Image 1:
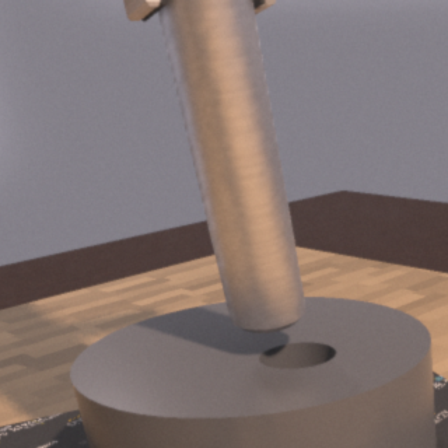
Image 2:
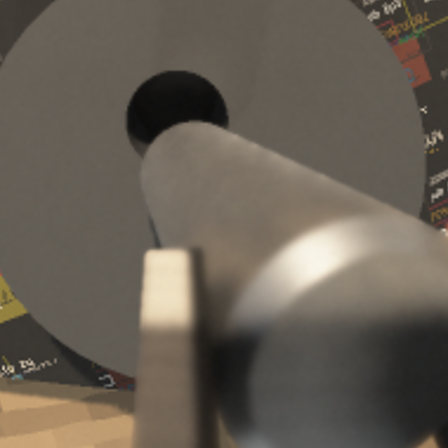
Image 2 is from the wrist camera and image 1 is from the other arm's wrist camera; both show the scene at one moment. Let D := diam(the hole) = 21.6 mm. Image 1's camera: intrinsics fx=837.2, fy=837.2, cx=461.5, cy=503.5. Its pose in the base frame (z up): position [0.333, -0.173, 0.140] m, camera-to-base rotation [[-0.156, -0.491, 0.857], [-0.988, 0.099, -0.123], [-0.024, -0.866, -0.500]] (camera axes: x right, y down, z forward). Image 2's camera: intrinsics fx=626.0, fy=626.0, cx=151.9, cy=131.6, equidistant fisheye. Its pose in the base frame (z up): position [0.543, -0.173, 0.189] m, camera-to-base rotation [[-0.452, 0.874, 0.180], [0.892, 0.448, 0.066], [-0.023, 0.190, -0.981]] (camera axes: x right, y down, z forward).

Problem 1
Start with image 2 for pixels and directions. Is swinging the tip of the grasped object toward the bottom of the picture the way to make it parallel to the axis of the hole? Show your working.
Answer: Tip at [193, 174]
50 mm back along its center line: [252, 239]
If it were straight, that would be at [209, 278]
The difference has a component of 37.2 px toward the top of the picture
At about 7.57 px/mm, that's 37.2 / 7.57 = 4.9 mm
Its rear end leans asin(4.9 / 50) = 6° that way, so its tip points toward the bottom of the picture
Final answer: No

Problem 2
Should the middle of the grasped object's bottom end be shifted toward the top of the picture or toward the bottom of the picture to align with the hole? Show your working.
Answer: Tip at [193, 174], hole at [177, 121]
Gap along the axis ≈ 8.8 mm
Pushed straight in, it lands at [191, 163]
Its miss has a component of 41.9 px toward the bottom of the picture
Scale that way ≈ 4.65 px/mm
Offset = 41.9 / 4.65 = 9.0 mm
Final answer: Up

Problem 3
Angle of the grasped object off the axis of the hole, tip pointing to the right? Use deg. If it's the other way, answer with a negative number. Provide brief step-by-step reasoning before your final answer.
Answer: Tip at [193, 174]
50 mm back along its center line: [252, 239]
If it were straight, that would be at [209, 278]
The difference has a component of 41.1 px to the right
At about 8.18 px/mm, that's 41.1 / 8.18 = 5.0 mm
Its rear end leans asin(5.0 / 50) = 6° that way, so its tip points to the left
Final answer: -6
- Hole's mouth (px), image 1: [297, 355]
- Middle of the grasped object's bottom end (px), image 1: [269, 319]
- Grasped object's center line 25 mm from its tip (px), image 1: [251, 231]
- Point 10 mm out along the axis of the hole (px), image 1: [293, 320]
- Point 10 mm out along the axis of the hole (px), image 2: [177, 130]
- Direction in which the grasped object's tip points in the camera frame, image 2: [-0.08, -0.09, 0.99]
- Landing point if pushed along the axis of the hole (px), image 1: [273, 349]
